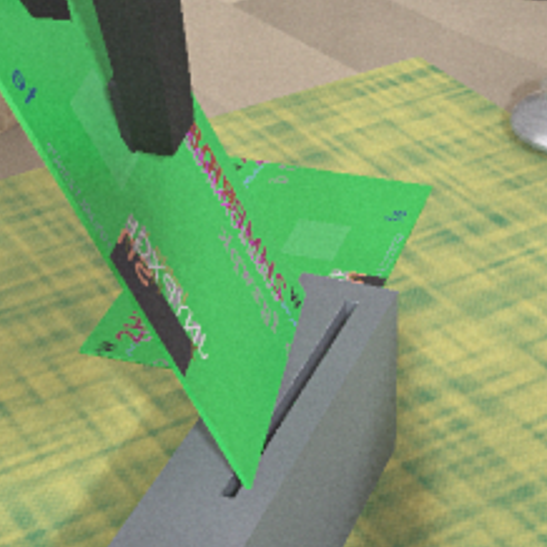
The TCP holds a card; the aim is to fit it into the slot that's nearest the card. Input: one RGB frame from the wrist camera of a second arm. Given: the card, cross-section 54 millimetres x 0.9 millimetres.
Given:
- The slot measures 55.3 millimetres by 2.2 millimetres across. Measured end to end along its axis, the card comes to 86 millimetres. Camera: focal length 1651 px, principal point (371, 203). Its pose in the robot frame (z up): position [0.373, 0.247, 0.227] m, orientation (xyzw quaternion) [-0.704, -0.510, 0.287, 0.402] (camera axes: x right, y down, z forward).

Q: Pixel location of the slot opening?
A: (294, 390)

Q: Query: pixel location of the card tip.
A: (279, 384)

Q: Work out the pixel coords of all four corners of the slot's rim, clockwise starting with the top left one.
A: (345, 300), (357, 302), (233, 496), (220, 493)

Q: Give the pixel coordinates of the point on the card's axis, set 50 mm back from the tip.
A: (131, 132)

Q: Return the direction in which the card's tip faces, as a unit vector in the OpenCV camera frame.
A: [0.43, 0.81, 0.41]

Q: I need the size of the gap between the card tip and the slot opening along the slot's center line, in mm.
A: 1 mm

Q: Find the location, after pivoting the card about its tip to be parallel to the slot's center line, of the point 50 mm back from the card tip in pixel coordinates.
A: (271, 114)

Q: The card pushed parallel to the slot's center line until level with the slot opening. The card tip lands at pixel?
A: (279, 387)

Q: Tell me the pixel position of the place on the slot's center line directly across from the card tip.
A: (294, 386)

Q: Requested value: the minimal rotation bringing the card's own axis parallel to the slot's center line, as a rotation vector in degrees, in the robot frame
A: [-23, 12, 0]

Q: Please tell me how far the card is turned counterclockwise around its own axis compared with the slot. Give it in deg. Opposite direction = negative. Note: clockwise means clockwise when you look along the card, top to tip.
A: 13

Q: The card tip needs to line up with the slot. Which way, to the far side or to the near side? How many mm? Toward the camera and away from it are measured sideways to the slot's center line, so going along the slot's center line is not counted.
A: near side, 1 mm

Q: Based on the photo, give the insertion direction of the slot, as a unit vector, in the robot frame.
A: [0.00, 0.00, -1.00]

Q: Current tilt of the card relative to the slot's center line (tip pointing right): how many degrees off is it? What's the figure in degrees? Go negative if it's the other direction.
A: 25

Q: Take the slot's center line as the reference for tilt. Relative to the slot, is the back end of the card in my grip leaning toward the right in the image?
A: No

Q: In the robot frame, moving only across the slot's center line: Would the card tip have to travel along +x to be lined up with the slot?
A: yes

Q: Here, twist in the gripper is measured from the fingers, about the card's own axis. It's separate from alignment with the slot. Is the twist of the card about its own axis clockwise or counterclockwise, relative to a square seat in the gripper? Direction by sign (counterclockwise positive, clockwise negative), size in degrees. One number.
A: 14

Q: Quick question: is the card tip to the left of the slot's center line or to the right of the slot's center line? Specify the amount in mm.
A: left, 2 mm

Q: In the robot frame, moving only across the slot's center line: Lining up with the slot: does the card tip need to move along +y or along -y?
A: +y

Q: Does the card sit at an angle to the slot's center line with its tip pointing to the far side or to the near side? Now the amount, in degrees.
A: near side, 6 degrees

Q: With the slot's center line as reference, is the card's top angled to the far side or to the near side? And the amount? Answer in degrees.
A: far side, 6 degrees
